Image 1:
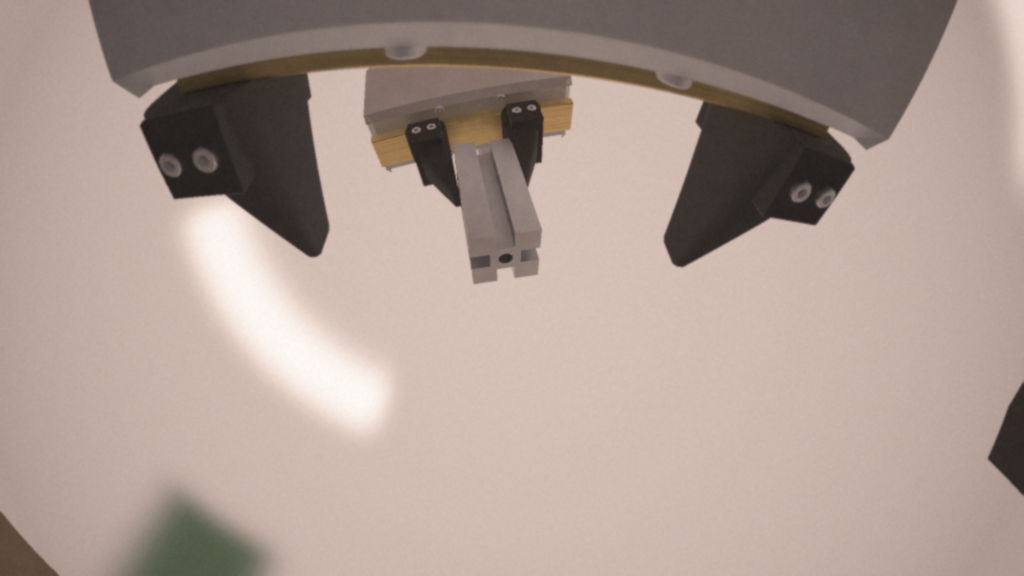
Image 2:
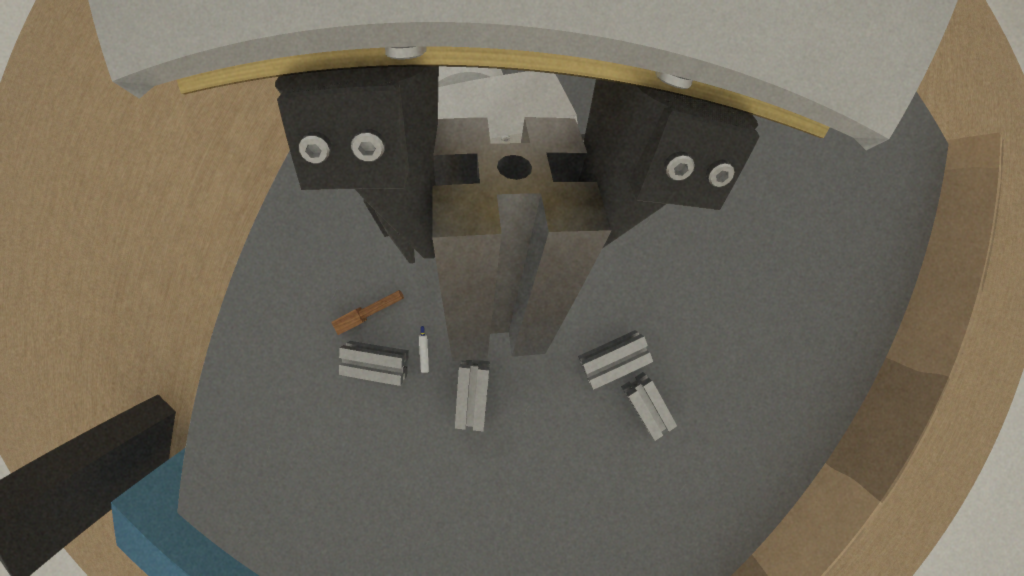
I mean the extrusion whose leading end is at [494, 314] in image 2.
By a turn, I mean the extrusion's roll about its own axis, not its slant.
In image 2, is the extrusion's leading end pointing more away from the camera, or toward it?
Away

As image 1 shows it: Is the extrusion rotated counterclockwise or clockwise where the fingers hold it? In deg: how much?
5 degrees clockwise
